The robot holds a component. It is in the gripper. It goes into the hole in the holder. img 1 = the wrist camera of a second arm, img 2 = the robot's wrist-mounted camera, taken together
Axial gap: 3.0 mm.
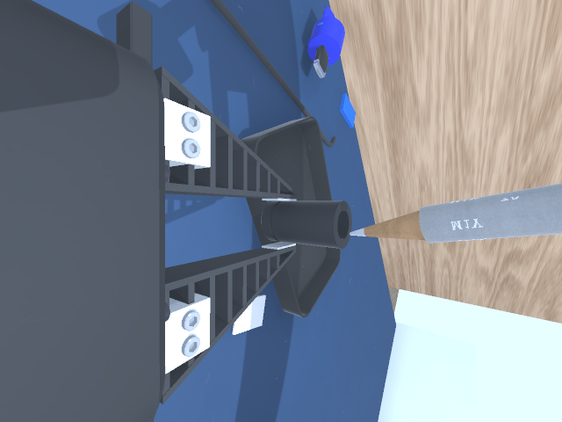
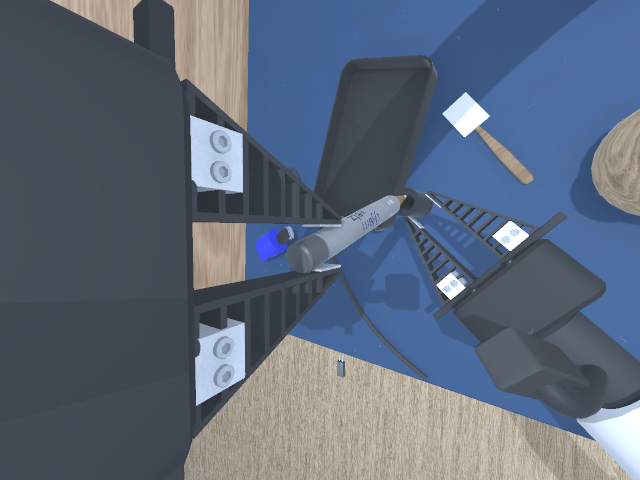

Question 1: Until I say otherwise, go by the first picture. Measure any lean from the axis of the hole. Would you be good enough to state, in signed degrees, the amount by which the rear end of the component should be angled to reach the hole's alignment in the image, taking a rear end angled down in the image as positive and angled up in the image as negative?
+10°

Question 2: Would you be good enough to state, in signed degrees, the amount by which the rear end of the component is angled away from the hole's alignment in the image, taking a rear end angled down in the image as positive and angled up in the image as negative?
-10°

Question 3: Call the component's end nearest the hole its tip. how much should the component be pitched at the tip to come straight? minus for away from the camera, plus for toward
+12°

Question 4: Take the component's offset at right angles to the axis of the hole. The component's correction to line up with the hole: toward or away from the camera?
Toward

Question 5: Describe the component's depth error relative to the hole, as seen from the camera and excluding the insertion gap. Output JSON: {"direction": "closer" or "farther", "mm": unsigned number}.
{"direction": "farther", "mm": 2}
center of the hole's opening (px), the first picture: [343, 224]
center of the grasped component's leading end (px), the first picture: [350, 233]
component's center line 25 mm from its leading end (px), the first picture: [399, 227]
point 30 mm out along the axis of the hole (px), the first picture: [408, 228]
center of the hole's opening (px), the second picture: [404, 201]
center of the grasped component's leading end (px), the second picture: [405, 196]
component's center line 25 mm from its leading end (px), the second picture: [395, 202]
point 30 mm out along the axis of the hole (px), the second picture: [391, 199]
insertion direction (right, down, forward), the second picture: [0.58, -0.05, 0.81]
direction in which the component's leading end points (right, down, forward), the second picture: [0.56, -0.32, 0.77]
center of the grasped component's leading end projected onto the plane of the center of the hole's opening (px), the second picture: [406, 196]
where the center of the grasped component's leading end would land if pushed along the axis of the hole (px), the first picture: [344, 233]

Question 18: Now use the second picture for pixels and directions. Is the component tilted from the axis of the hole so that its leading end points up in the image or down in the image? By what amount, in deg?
up, 15°

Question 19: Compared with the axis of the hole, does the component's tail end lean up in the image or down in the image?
down
